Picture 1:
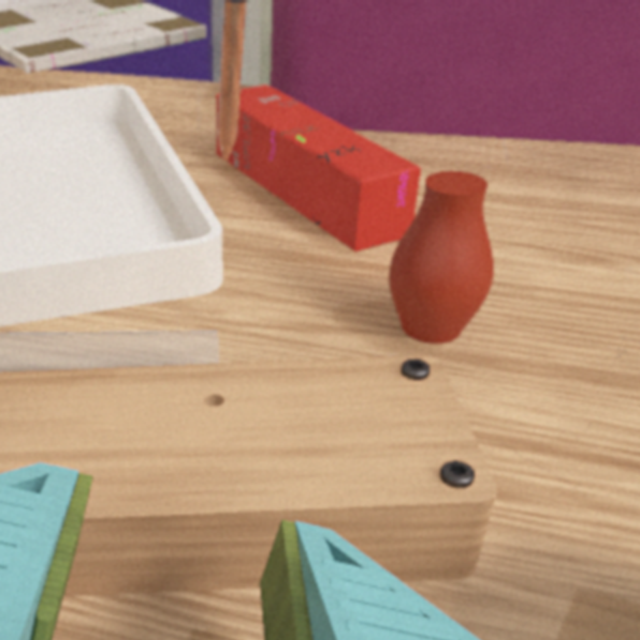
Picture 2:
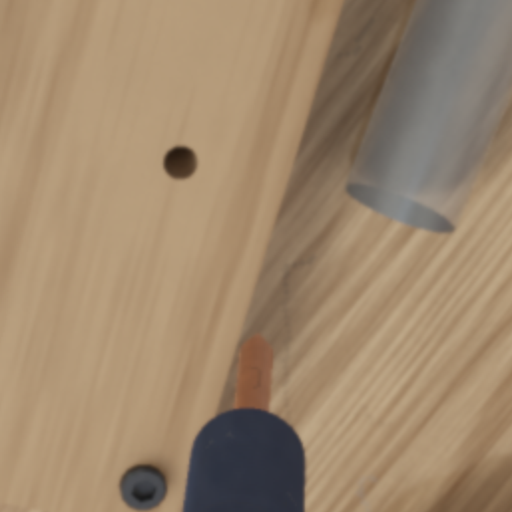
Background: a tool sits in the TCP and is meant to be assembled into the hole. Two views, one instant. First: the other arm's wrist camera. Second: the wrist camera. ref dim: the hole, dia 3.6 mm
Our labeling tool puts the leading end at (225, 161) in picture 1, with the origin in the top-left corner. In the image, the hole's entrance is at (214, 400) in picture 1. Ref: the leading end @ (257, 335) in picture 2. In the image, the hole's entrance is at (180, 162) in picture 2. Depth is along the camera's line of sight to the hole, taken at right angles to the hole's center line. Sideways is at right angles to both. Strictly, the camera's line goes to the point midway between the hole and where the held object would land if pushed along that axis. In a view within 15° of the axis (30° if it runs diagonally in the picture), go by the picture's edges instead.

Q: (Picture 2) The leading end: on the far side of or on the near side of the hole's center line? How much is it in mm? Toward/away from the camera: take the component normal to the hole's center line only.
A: far side, 3.5 mm
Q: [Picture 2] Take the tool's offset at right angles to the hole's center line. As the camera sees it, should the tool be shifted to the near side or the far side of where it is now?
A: the near side
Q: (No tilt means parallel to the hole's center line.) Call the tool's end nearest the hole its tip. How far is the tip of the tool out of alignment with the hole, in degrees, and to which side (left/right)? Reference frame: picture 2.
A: 10 degrees, right
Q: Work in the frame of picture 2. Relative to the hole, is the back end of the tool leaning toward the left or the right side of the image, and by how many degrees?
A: Toward the left side, 10 degrees
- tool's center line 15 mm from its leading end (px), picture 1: (231, 57)
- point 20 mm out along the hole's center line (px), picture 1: (212, 299)
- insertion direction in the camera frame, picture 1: [0.03, 0.77, 0.64]
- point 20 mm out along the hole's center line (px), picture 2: (205, 223)
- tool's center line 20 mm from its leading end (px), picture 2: (250, 433)
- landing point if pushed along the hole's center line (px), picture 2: (198, 190)
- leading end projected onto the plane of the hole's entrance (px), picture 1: (227, 391)
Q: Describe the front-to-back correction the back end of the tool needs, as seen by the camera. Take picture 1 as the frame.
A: Leaning away from the camera
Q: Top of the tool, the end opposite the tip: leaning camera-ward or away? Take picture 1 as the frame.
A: Camera-ward
